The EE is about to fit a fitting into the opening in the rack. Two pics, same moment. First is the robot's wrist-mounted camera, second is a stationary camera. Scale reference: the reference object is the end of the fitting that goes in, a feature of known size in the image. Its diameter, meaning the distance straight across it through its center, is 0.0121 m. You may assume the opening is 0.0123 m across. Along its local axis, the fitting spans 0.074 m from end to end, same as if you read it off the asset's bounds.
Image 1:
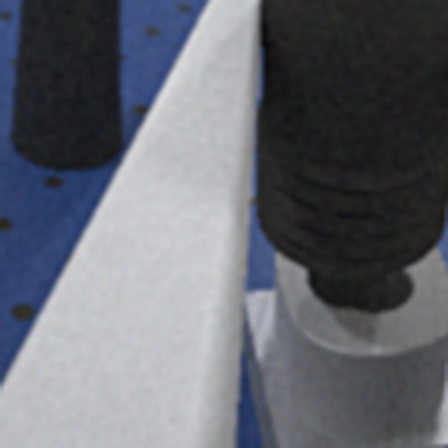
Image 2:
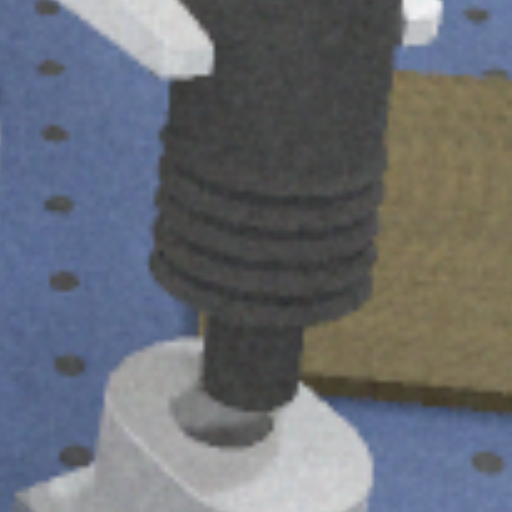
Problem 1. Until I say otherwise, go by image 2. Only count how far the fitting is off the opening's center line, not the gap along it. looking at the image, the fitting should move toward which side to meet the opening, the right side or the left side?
the left side

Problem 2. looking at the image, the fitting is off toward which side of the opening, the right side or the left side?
the right side

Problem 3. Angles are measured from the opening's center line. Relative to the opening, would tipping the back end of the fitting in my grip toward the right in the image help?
Yes

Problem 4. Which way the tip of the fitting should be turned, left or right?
It should be turned to the left.

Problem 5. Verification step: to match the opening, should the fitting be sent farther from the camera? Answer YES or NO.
NO

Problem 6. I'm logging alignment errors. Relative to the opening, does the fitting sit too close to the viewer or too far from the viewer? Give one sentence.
It sits too far from the viewer.

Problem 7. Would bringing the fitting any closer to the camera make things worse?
No

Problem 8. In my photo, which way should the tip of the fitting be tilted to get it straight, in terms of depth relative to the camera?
Away from the camera

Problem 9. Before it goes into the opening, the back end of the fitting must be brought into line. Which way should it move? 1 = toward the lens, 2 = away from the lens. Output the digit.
1
